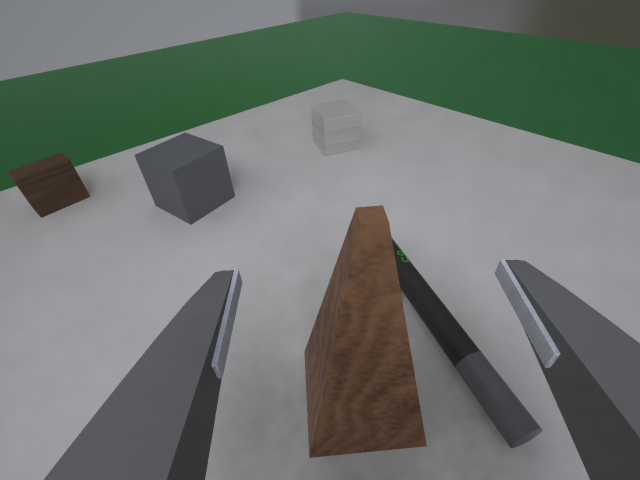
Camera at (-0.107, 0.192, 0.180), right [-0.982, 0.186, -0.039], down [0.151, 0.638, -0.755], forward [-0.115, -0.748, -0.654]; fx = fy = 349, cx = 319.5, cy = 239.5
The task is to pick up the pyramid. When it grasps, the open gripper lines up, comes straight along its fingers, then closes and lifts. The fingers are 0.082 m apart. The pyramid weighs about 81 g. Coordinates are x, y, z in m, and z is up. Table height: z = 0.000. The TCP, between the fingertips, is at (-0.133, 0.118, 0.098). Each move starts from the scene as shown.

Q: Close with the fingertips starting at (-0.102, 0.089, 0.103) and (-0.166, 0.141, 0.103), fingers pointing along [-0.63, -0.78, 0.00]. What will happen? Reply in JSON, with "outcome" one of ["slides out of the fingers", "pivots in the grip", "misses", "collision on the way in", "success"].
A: {"outcome": "slides out of the fingers"}

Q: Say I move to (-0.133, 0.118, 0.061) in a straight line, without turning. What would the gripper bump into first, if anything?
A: Nothing

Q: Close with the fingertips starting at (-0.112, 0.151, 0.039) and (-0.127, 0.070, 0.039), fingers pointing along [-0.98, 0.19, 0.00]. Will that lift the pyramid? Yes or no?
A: Yes

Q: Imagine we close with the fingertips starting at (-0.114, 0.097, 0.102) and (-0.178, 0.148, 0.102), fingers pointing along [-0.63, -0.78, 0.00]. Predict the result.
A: A finger catches its edge, and pushes it aside.

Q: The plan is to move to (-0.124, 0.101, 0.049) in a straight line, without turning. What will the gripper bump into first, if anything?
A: Nothing

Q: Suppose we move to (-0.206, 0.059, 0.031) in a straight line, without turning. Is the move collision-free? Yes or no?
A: No

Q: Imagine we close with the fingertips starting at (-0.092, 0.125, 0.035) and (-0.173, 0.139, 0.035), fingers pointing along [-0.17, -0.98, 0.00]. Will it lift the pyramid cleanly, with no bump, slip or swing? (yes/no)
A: no

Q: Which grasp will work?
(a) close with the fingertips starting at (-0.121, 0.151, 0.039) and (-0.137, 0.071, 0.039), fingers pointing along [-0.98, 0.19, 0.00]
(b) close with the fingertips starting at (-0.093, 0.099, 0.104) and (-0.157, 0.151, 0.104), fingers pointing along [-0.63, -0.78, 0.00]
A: (a)

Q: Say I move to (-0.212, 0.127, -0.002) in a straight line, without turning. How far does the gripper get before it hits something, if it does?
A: About 0.045 m
